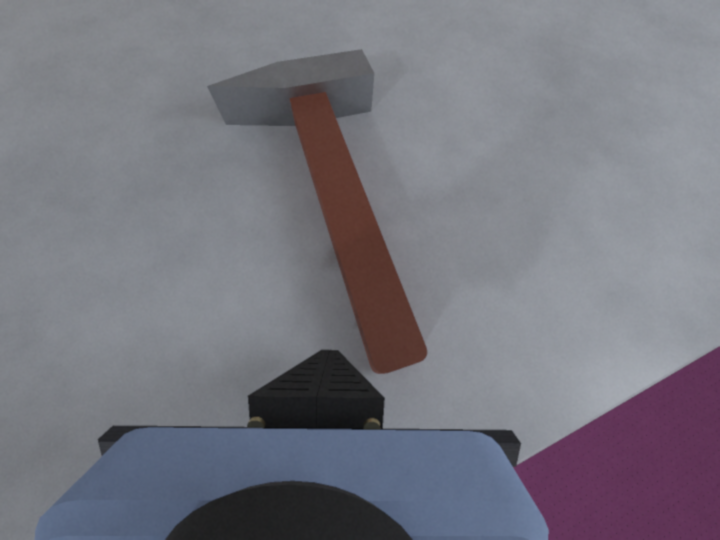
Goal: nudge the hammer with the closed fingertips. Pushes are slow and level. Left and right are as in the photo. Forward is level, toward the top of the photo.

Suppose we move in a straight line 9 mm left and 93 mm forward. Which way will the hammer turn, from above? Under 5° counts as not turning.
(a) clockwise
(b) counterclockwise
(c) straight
c
